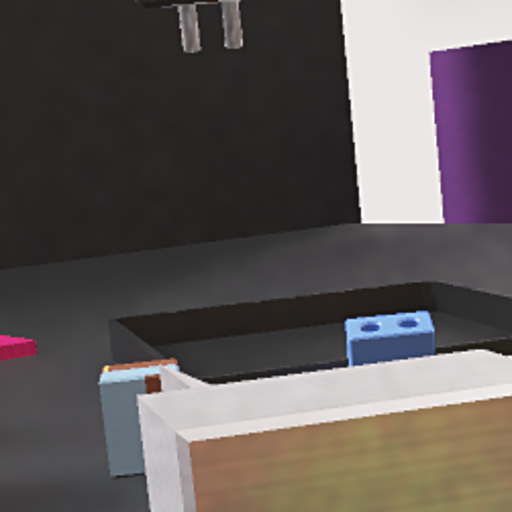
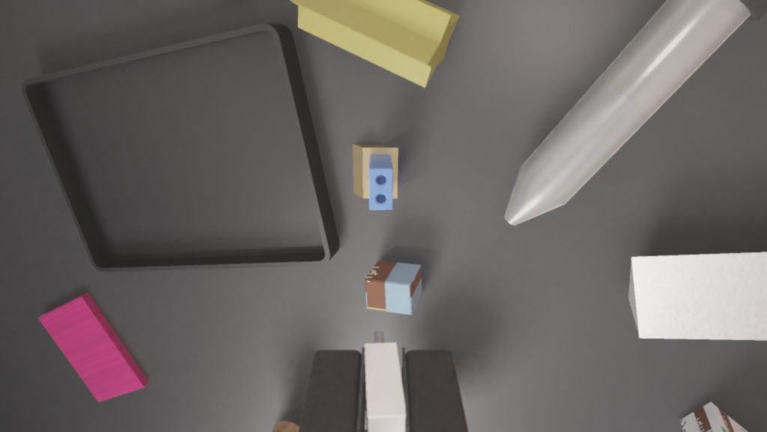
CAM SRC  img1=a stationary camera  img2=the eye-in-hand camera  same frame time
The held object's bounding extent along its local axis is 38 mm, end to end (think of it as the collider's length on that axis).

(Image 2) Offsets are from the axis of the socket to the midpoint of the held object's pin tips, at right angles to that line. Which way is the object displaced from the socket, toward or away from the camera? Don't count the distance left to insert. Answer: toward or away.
away
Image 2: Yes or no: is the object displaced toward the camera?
No
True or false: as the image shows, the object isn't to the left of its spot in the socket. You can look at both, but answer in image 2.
False
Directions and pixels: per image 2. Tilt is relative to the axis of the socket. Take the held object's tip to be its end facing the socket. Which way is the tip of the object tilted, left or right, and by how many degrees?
Left, 2 degrees
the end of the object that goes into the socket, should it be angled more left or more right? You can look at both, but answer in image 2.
right
